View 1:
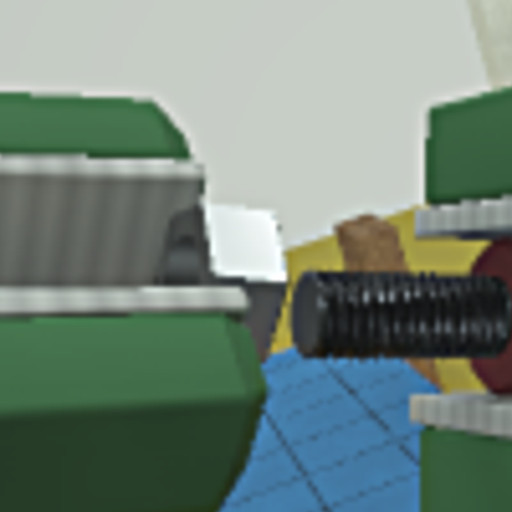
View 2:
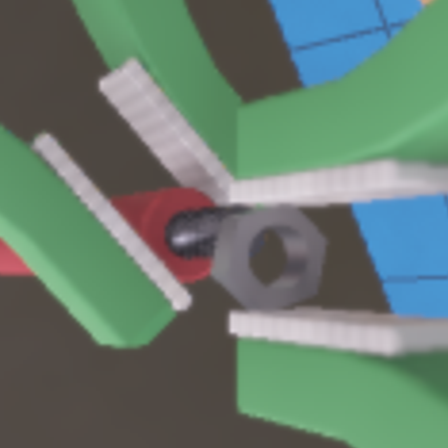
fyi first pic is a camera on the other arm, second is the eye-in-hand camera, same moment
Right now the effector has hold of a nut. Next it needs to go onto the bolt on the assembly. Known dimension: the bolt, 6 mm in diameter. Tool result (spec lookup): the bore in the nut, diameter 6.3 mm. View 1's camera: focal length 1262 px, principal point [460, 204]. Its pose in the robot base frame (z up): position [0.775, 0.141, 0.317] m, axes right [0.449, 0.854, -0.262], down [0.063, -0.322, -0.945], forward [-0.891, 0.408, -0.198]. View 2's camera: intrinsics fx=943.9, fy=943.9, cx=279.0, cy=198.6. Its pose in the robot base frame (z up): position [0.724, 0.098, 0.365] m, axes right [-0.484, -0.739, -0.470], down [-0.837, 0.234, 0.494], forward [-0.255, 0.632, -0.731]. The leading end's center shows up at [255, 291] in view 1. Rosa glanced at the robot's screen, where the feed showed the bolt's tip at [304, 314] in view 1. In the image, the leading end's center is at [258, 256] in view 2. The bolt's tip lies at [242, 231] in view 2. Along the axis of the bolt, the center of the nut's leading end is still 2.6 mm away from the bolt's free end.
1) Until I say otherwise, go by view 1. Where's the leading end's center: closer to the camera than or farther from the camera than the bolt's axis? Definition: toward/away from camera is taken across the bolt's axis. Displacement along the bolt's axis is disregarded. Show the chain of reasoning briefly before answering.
View 1: leading end at [255, 291], bolt at [304, 314]
View 2: leading end at [258, 256], bolt at [242, 231]
Let g be the gap along the axis, d the offset away from view 1's camera, and s the offset downward in view 1
s ≈ -1.4 mm
In view 1 it looks 3.2 mm out along the axis: 0.93 g + 0.37 d = 3.2
In view 2 it looks 2.7 mm across the axis (down is positive): 0.78 d - 0.62 s = 2.7
Solving: g = 2.5 mm, d = 2.3 mm
Final answer: Farther

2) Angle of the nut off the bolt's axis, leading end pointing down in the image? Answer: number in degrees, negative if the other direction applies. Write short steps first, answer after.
Leading end at [255, 291]
10 mm back along its center line: [103, 275]
If it were straight, that would be at [99, 288]
The difference has a component of 13.0 px up in the image
At about 16.36 px/mm, that's 13.0 / 16.36 = 0.8 mm
Its tail end leans asin(0.8 / 10) = 5° that way, so its leading end points down in the image
Final answer: 5

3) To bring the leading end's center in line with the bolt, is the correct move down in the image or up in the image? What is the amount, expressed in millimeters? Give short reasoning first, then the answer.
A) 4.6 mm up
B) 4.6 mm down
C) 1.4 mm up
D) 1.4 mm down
Leading end at [255, 291], bolt at [304, 314]
Gap along the axis ≈ 2.6 mm
Pushed straight on, it lands at [292, 292]
Its miss has a component of 21.8 px up in the image
Scale that way ≈ 15.35 px/mm
Offset = 21.8 / 15.35 = 1.4 mm
Final answer: D

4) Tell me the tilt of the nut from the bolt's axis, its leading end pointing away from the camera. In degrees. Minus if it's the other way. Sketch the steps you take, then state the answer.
If it were straight, the nut would be seen about 71° from end-on
It's seen about 67° from end-on
Its tail end leans 71 - 67 = 4° closer to the camera, so its leading end points farther from the camera
Final answer: 4

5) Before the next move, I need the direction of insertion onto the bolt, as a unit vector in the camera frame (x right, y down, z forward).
[0.88, 0.05, 0.48]

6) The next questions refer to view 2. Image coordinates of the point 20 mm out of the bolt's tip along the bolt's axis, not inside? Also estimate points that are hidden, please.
[350, 225]

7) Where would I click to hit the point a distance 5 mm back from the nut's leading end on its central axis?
[278, 256]

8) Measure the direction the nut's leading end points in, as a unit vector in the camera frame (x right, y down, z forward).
[-0.40, 0.06, 0.91]

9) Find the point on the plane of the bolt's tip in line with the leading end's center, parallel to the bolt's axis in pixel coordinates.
[246, 256]

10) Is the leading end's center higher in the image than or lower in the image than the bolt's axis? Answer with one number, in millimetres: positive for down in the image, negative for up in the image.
2.7

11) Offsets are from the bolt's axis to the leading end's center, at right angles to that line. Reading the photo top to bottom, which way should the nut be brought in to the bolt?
Toward the top

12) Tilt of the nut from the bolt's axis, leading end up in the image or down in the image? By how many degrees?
0°
